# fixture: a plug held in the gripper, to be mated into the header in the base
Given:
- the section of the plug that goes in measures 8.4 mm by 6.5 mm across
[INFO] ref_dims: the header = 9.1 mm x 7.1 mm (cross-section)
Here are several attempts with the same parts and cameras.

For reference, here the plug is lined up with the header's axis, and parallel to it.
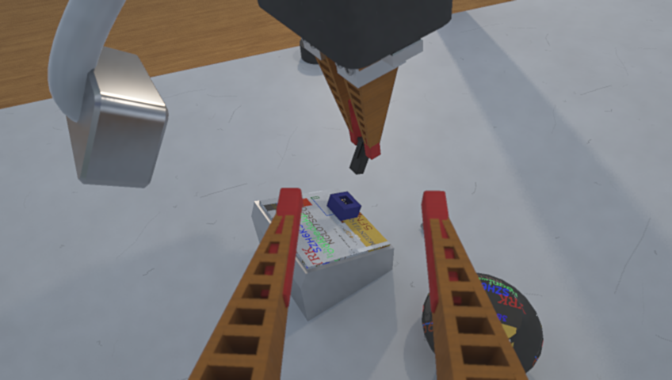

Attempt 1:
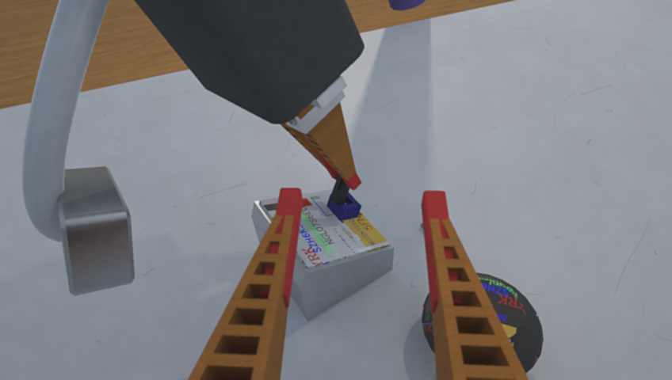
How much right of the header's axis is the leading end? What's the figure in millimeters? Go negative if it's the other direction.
-6
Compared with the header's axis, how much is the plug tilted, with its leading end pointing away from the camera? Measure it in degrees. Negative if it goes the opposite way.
-1.7
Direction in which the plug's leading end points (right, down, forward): [-0.31, 0.80, 0.51]
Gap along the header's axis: 0 mm

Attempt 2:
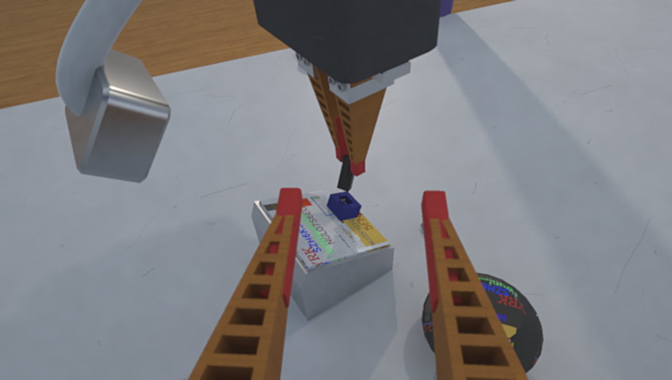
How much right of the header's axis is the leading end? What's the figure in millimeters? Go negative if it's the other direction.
-4
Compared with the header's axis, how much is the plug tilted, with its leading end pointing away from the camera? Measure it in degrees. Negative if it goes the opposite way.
-4.7
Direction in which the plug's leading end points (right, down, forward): [-0.19, 0.87, 0.46]
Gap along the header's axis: 7 mm

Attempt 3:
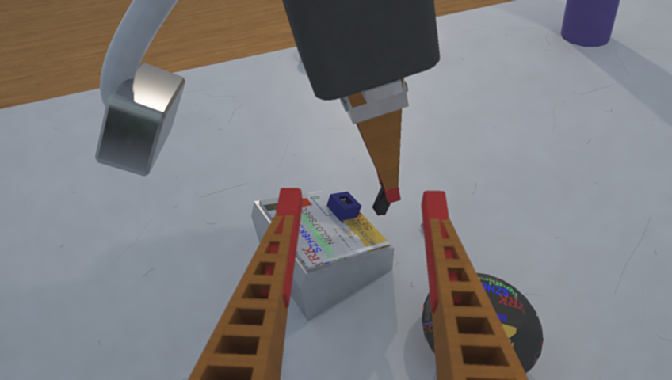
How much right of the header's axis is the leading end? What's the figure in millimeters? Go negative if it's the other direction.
23
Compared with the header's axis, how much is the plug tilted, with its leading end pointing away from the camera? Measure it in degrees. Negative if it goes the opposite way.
1.6
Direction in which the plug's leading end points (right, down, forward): [-0.29, 0.78, 0.56]
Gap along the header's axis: 6 mm

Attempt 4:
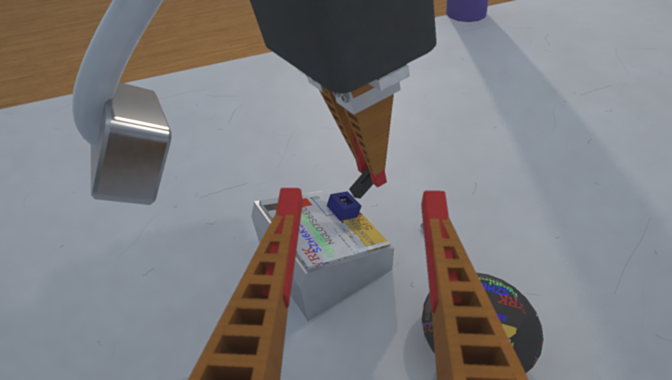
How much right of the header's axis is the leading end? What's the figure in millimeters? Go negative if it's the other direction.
4
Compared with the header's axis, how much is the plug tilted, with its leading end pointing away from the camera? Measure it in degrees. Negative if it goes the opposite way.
-6.1
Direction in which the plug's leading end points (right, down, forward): [-0.58, 0.69, 0.43]
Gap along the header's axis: 8 mm

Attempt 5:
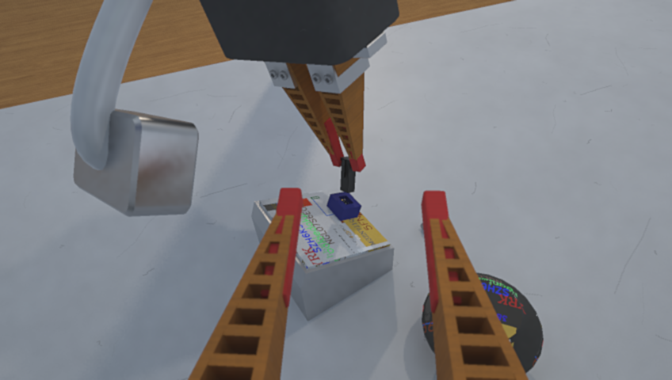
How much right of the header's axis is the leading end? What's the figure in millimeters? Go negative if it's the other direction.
-1
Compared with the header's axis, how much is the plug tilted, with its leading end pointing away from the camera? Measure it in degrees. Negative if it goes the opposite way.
-13.6
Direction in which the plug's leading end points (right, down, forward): [-0.04, 0.95, 0.30]
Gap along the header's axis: 5 mm

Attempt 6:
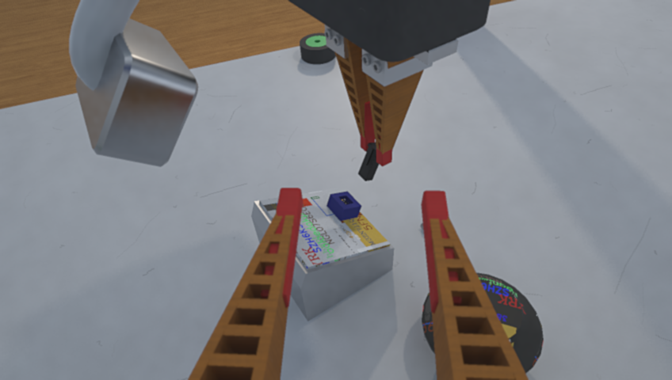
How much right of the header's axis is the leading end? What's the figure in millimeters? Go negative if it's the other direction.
7
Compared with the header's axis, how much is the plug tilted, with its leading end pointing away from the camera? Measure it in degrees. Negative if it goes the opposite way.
1.1
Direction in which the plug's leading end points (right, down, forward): [-0.29, 0.78, 0.55]
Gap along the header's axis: 24 mm

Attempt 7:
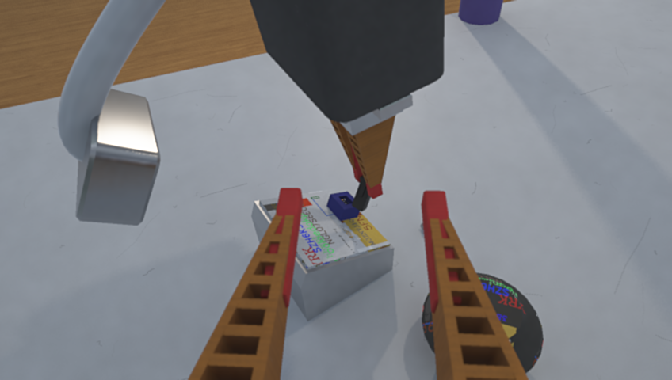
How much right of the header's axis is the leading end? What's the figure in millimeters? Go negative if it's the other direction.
10
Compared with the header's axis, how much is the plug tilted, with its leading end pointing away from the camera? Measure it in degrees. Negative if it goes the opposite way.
0.0
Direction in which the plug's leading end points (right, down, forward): [-0.27, 0.80, 0.53]
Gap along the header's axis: 3 mm
